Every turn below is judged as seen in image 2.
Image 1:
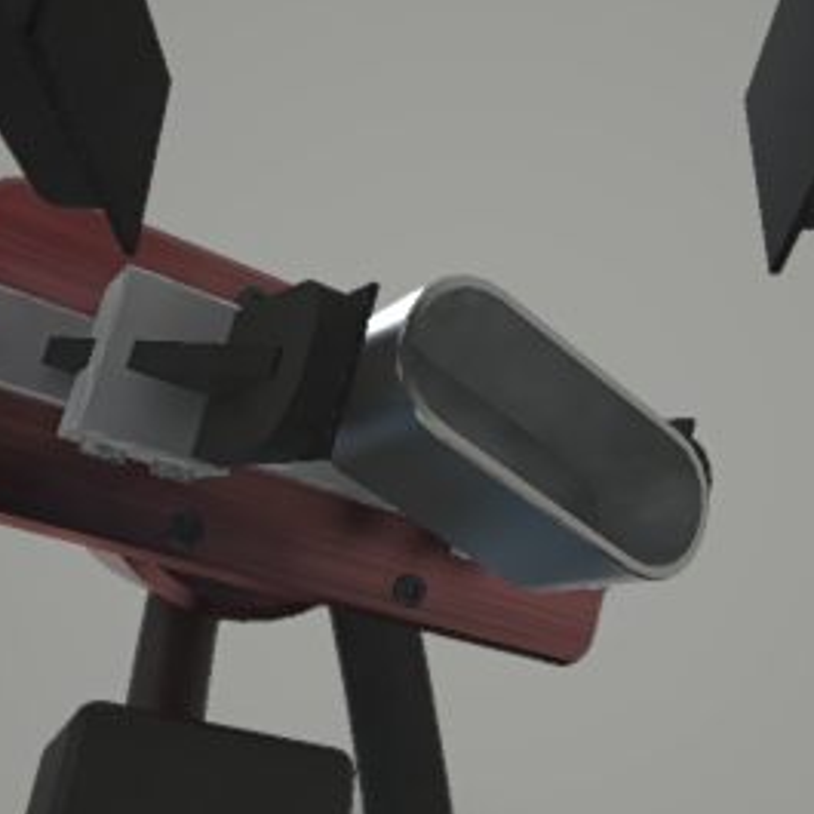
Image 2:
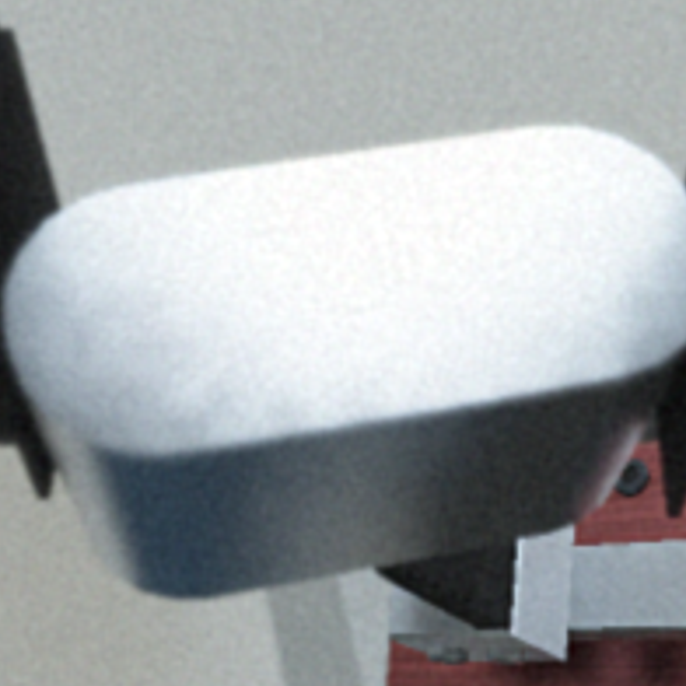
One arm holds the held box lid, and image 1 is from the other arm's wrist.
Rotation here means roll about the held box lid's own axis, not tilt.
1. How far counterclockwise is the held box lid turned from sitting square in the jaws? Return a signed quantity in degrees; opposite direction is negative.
15
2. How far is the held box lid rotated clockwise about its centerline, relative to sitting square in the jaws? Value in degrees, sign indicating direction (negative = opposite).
-15
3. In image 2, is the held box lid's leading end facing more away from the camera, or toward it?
away
